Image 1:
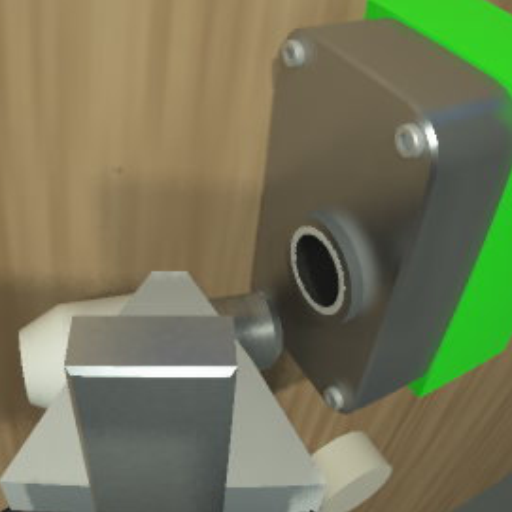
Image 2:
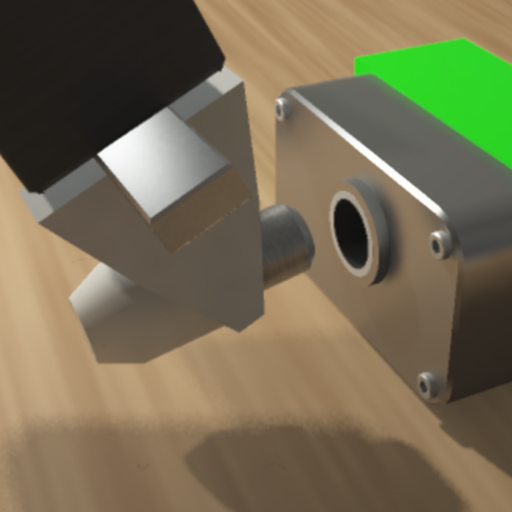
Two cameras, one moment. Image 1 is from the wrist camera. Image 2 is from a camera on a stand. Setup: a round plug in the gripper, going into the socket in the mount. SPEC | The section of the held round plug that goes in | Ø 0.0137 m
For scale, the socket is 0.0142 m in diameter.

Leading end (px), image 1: (273,328)
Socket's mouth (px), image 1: (316,270)
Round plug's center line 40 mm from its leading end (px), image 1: (44,364)
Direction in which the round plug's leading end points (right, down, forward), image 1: [0.97, -0.13, 0.20]
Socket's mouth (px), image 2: (350,233)
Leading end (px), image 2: (302,232)
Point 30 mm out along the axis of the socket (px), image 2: (207,270)
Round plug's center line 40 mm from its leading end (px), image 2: (100,323)
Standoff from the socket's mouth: 12.5 mm
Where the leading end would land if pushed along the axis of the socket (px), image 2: (361,217)
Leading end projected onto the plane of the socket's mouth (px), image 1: (330,305)
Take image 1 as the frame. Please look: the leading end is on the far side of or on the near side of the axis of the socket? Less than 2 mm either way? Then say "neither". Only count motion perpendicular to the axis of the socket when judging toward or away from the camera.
neither
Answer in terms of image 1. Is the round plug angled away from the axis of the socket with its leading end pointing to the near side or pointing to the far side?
Near side
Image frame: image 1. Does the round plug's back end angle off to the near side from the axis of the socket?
No
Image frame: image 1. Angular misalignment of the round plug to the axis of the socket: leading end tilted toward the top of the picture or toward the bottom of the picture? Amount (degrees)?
Down, 10°
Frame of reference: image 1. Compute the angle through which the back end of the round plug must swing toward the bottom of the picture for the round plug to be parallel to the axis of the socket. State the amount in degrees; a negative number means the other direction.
10
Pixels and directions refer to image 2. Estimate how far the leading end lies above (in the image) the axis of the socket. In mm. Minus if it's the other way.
2.6
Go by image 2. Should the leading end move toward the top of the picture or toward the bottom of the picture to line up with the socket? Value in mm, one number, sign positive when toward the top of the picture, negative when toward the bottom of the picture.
-2.6
